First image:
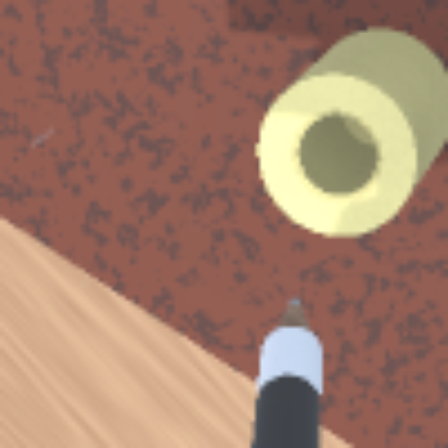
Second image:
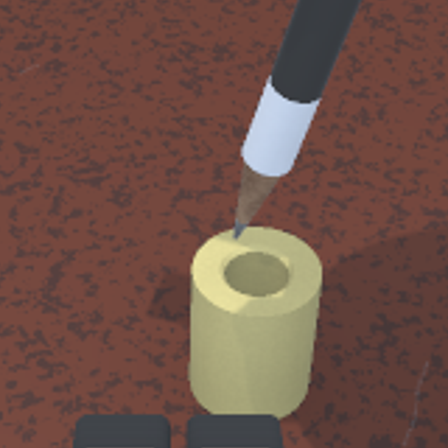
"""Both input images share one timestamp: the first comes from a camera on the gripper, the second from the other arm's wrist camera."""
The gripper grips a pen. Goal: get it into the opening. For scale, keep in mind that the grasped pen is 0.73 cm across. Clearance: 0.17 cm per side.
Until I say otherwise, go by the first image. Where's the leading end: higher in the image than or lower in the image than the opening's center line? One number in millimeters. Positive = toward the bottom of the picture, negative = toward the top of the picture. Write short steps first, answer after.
Leading end at [295, 299], opening at [336, 157]
Gap along the axis ≈ 18.1 mm
Pushed straight in, it lands at [330, 252]
Its miss has a component of 95.5 px toward the bottom of the picture
Scale that way ≈ 7.27 px/mm
Offset = 95.5 / 7.27 = 13.1 mm
=> 13.1
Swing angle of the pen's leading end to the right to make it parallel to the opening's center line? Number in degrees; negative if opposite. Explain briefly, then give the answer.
Leading end at [295, 299]
30 mm back along its center line: [288, 403]
If it were straight, that would be at [225, 394]
The difference has a component of 61.6 px to the right
At about 8.62 px/mm, that's 61.6 / 8.62 = 7.1 mm
Its back end leans asin(7.1 / 30) = 14° that way, so its leading end points to the left
=> 14
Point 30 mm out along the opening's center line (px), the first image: [274, 230]
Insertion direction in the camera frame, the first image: [0.28, -0.49, 0.82]
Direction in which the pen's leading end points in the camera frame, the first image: [0.04, -0.53, 0.85]
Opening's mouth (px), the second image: [257, 270]
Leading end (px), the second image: [235, 237]
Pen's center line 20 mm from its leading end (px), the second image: [274, 140]
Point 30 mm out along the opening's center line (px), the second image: [268, 121]
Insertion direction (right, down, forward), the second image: [-0.01, 0.64, 0.77]
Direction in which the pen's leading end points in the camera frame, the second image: [-0.23, 0.55, 0.80]
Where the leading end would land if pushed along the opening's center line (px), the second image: [230, 323]
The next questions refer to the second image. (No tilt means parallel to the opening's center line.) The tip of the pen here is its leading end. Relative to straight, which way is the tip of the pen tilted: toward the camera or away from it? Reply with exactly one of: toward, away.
away
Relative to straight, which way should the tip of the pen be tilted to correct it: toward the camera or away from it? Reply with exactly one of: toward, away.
toward
